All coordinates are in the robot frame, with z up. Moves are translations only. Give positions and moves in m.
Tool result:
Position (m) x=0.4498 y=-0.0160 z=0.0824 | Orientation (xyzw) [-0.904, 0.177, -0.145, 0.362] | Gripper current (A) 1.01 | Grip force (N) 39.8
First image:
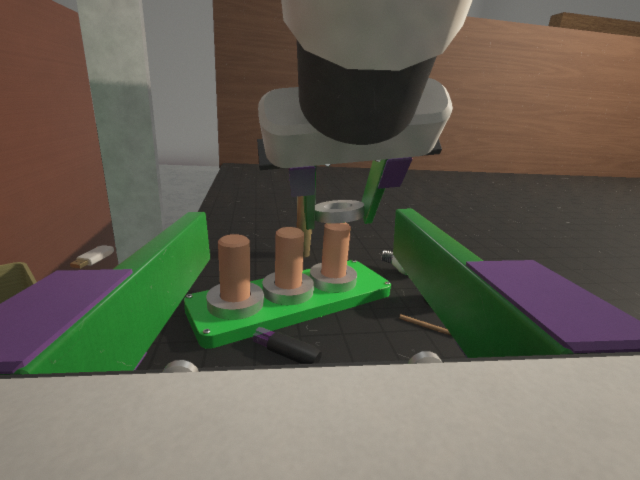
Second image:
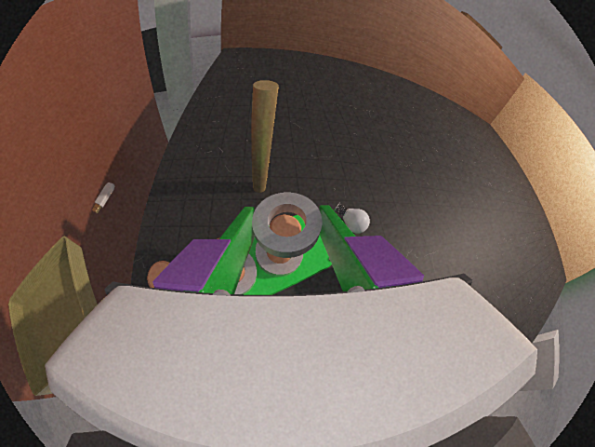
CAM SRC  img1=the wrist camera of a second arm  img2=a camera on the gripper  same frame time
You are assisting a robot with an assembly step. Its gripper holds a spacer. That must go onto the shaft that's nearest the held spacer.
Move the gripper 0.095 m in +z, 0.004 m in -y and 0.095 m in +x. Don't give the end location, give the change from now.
x=0.0950 y=-0.0040 z=0.0950
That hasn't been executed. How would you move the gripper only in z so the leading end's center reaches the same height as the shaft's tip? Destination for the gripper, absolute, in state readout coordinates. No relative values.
x=0.4498 y=-0.0160 z=0.0730
